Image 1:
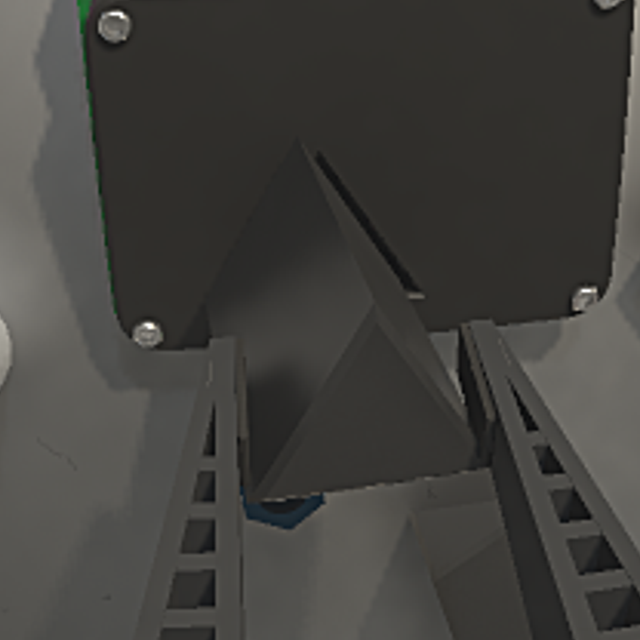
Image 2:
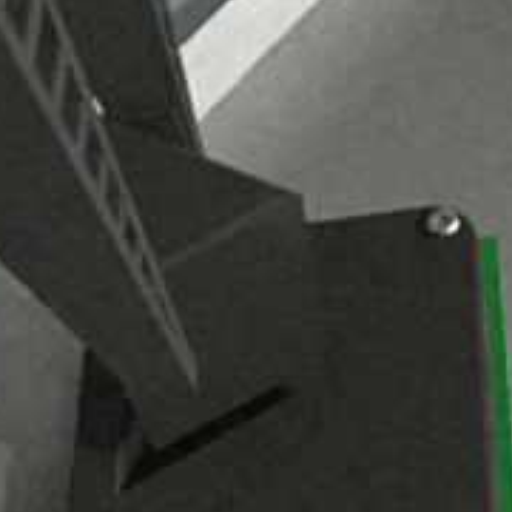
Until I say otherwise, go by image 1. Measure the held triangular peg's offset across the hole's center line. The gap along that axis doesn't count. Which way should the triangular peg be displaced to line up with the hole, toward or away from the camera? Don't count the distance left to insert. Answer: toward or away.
away

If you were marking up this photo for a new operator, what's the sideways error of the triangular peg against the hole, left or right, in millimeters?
Left, 3.4 mm

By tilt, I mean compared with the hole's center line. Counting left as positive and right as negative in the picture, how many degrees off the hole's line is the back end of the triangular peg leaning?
-7°

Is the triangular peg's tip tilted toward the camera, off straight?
No.

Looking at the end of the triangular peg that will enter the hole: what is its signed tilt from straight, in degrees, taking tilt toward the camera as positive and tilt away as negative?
-5°
